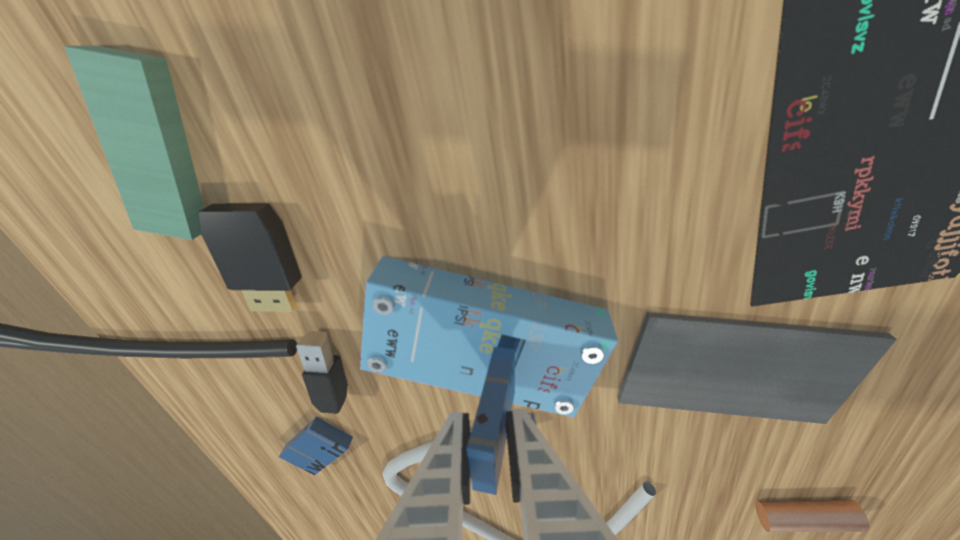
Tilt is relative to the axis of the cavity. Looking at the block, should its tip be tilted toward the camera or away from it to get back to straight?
away

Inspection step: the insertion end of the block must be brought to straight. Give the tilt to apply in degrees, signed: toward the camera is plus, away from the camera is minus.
-3.7°

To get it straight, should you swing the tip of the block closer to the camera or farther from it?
farther

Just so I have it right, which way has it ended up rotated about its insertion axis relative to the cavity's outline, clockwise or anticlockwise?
Anticlockwise

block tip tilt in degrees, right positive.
7.8
